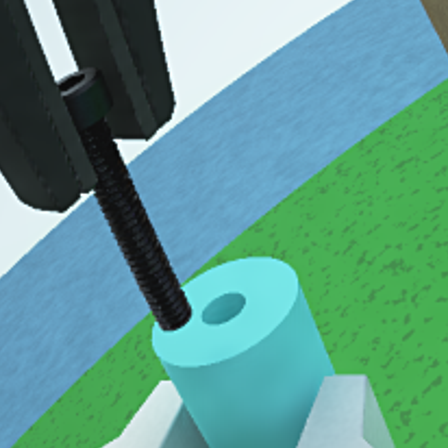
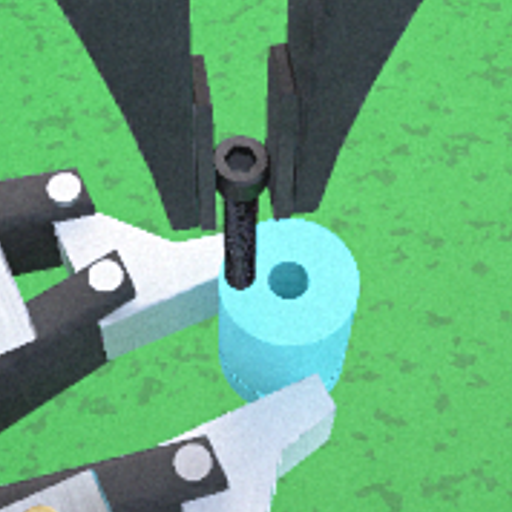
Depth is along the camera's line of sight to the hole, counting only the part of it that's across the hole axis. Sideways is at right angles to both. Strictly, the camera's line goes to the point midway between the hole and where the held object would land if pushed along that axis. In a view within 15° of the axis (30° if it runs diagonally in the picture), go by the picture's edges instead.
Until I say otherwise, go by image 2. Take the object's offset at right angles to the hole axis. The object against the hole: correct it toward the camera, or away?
away
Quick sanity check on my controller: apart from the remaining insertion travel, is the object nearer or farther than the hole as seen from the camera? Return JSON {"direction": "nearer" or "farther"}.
{"direction": "nearer"}
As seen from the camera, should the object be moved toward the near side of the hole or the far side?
far
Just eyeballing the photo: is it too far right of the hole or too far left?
It's too far left.
